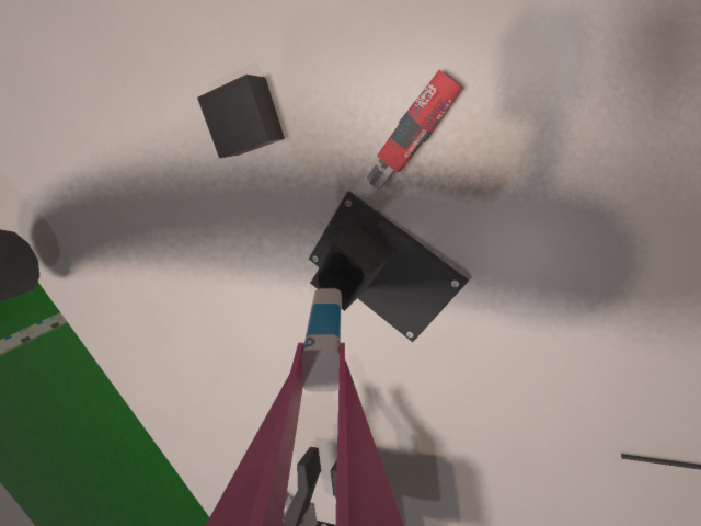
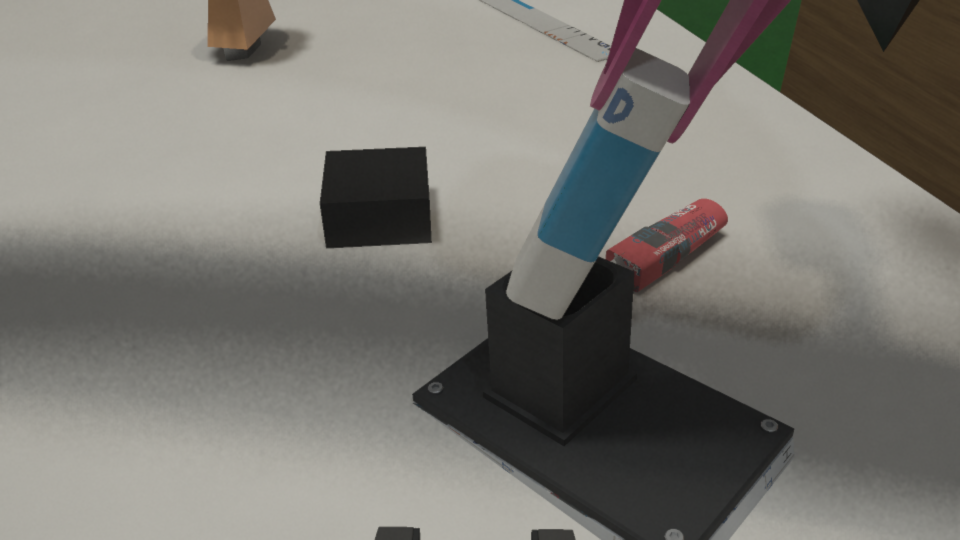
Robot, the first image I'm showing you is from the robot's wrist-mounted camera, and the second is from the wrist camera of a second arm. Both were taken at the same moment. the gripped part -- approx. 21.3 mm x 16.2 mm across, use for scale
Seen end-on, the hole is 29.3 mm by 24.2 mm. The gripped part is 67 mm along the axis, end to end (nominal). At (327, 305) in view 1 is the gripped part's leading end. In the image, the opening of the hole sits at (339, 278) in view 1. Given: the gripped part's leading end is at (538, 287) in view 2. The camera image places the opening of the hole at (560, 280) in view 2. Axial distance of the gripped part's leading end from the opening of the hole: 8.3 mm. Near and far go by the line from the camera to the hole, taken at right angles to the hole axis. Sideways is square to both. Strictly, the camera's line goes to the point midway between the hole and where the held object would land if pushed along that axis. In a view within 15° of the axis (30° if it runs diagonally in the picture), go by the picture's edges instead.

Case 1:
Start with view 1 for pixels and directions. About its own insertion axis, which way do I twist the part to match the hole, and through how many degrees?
Clockwise, through 31.7 degrees.

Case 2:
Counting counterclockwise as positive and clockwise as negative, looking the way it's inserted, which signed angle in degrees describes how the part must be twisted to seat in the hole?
-31.7°

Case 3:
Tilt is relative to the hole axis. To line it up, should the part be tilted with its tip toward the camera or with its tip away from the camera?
Tilt it 18.5° with its tip toward the camera.

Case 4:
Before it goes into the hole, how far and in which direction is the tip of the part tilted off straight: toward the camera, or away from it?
18.5° away from the camera

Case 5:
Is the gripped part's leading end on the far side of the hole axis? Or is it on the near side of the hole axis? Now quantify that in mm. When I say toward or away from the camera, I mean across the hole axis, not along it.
13.7 mm to the far side

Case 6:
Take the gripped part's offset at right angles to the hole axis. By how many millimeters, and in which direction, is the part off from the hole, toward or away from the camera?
13.7 mm away from the camera

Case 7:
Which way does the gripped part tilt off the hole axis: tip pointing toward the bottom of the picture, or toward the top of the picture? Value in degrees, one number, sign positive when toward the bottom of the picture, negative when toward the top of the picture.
-16.4
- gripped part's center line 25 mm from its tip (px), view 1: (325, 325)
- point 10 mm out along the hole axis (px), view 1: (332, 284)
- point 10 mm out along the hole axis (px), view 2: (560, 251)
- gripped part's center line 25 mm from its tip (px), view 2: (577, 216)
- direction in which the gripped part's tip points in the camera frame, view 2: [-0.36, 0.73, 0.58]
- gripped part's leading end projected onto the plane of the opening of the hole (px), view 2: (538, 311)
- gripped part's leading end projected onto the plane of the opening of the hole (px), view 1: (333, 299)

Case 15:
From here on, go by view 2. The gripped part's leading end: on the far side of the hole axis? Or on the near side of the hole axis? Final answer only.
near side
